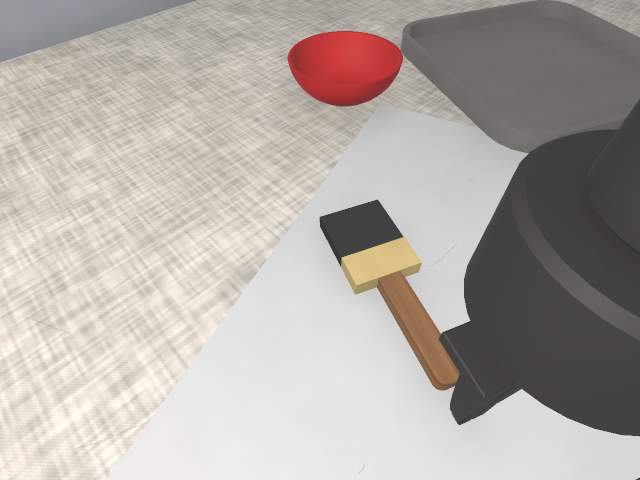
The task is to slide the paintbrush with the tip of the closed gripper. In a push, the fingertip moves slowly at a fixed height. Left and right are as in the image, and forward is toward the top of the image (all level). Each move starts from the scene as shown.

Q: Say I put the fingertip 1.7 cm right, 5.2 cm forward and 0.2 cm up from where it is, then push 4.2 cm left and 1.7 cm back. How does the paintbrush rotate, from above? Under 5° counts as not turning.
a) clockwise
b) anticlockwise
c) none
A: a

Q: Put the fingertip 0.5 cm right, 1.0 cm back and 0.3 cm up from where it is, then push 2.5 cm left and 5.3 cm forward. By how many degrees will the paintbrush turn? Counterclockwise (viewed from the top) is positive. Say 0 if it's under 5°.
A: 0

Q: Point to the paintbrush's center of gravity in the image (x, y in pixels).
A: (382, 268)

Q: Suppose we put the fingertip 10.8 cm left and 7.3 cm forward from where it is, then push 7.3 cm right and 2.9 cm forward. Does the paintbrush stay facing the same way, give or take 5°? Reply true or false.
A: true

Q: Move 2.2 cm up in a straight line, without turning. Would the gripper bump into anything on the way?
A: No.

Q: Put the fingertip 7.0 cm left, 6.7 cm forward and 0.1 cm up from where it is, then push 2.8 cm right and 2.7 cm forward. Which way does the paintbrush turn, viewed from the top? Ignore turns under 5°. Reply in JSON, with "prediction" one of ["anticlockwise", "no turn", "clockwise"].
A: {"prediction": "no turn"}

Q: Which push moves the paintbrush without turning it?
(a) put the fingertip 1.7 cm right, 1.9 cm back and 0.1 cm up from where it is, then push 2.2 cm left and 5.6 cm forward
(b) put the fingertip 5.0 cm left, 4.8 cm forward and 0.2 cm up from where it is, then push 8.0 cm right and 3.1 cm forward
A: (a)

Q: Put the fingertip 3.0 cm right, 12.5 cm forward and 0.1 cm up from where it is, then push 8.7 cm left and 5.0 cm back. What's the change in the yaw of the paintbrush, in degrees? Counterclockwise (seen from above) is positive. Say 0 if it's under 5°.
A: -44

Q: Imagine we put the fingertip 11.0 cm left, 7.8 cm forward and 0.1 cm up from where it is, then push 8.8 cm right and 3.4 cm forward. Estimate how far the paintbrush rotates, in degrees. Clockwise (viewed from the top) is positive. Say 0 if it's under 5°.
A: 19

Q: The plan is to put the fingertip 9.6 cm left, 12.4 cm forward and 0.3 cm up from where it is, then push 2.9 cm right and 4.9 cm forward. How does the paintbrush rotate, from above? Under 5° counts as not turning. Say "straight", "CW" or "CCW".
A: CW
